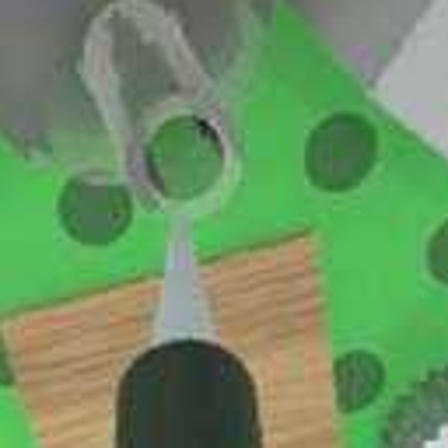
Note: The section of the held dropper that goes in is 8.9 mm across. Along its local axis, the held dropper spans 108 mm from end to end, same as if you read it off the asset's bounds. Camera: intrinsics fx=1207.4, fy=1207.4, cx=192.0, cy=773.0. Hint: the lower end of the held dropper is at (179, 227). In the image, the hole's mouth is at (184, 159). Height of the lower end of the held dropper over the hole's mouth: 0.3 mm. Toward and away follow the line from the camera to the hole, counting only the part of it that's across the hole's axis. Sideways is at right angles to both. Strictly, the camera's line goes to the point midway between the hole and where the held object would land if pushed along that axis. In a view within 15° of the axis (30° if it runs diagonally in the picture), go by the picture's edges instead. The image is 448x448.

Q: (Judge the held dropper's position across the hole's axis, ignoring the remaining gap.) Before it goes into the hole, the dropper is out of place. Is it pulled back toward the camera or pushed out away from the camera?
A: Pushed out

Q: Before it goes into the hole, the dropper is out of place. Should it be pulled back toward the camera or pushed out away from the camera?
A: Pulled back

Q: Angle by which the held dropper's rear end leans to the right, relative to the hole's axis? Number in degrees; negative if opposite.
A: -8

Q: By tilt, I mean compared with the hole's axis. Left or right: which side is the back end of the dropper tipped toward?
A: Left

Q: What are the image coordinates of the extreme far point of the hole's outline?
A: (201, 196)

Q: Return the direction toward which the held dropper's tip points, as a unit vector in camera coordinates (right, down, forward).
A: [-0.02, -0.72, 0.70]

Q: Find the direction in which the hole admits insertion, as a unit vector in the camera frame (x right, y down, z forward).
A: [-0.17, -0.70, 0.70]

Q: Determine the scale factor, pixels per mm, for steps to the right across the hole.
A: 8.6

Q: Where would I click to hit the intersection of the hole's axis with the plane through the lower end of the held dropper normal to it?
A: (185, 160)

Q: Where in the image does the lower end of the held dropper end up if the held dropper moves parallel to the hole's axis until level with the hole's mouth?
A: (179, 226)
